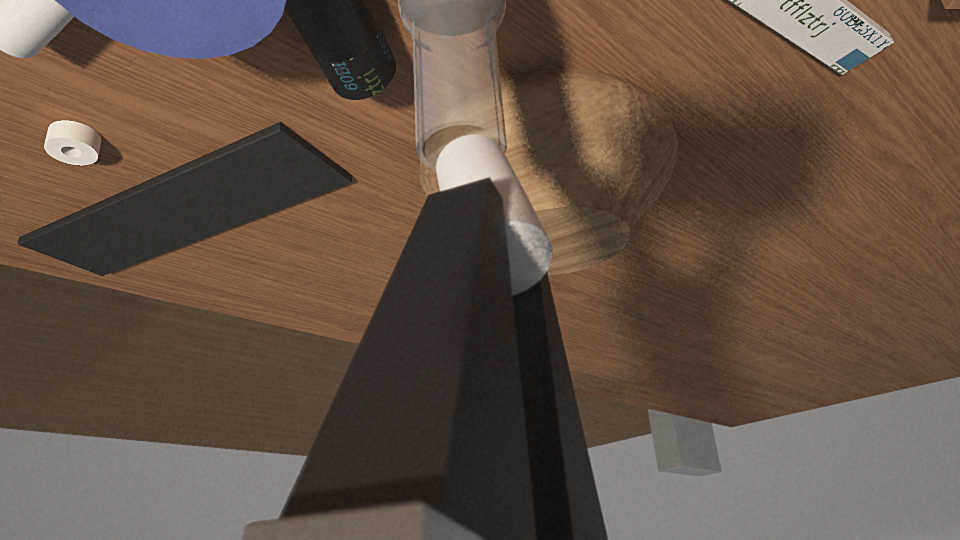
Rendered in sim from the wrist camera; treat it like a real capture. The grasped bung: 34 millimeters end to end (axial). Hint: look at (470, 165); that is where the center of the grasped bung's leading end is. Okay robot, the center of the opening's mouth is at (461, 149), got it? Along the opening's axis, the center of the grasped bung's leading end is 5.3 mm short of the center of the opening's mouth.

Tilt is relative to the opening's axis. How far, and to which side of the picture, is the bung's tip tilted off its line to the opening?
9° to the left
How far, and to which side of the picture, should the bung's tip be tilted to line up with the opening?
9° to the right
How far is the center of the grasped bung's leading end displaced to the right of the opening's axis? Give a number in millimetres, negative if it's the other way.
+1.9
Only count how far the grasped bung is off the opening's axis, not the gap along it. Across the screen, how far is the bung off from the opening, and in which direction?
1.9 mm to the right
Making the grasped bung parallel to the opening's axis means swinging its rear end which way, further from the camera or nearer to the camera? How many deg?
Further, 23 deg
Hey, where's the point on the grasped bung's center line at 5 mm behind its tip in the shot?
(475, 177)
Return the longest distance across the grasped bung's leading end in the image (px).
70 px
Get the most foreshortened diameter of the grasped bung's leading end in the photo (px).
59 px
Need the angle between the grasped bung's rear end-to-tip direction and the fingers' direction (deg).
18 deg
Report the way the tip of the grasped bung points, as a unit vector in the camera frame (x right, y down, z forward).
[-0.20, -0.64, 0.74]
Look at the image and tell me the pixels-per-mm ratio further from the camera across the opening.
2.5
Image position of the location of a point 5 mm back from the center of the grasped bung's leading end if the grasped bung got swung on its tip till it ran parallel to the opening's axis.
(472, 184)
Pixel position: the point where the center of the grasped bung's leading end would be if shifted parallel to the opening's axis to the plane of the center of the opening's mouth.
(469, 146)
